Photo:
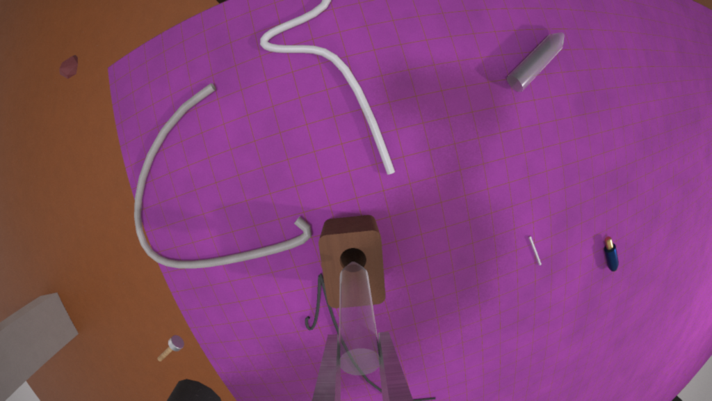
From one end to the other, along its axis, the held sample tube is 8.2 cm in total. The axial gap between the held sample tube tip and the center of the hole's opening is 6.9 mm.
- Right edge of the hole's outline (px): [366, 259]
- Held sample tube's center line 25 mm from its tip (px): [354, 285]
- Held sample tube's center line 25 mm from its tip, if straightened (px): [353, 282]
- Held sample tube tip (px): [353, 264]
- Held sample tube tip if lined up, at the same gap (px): [353, 264]

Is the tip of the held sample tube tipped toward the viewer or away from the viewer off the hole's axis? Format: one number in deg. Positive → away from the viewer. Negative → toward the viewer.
-5
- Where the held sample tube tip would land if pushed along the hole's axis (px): [353, 260]
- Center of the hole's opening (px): [353, 260]

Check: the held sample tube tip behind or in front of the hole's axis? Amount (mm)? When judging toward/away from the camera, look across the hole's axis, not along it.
0.0 mm
